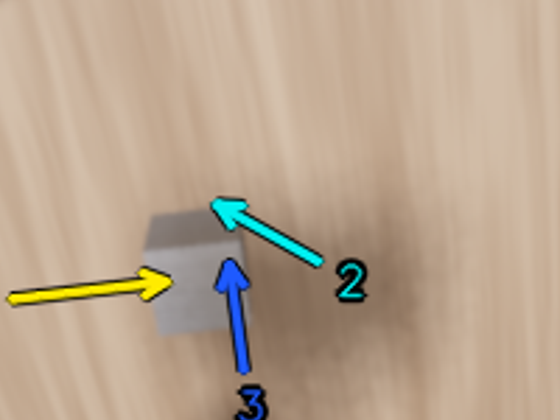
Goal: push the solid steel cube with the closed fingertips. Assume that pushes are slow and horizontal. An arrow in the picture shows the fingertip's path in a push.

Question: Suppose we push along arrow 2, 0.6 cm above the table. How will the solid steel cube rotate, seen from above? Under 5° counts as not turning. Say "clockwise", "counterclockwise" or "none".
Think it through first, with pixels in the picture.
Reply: The push goes from (318, 261) to (217, 204).
In the picture, it goes mostly left.
The center of mass is at (199, 268). Projected to the push's height, it's at (200, 261).
The push's line passes above the center of mass.
Pushing left, above the center of mass, turns it counterclockwise.
Answer: counterclockwise
